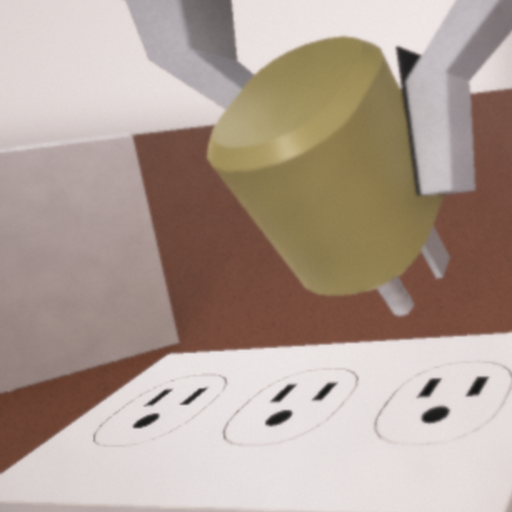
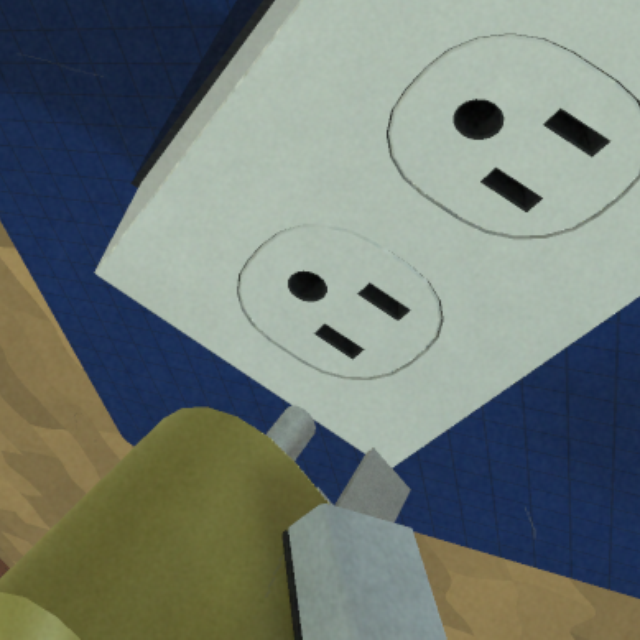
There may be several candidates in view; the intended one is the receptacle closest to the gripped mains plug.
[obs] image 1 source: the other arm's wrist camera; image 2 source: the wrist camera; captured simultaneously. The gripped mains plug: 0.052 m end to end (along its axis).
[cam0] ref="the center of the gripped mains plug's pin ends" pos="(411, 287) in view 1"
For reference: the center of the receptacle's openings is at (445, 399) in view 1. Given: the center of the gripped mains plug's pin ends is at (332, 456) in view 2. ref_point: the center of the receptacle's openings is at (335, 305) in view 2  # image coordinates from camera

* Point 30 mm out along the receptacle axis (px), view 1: (409, 282)
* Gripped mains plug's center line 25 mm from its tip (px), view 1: (360, 203)
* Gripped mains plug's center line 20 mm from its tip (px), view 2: (262, 561)
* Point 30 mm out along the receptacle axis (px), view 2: (319, 465)
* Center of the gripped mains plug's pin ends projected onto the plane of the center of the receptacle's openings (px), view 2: (345, 307)
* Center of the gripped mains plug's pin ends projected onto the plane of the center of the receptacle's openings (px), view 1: (444, 395)

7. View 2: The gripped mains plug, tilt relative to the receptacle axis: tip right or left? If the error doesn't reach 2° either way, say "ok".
Right

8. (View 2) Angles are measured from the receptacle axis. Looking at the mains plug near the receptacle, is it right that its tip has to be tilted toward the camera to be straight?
Yes

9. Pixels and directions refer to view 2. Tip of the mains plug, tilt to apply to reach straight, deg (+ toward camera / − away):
12°

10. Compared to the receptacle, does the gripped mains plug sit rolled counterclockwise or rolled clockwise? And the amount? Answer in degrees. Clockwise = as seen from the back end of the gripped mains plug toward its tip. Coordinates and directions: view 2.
0°
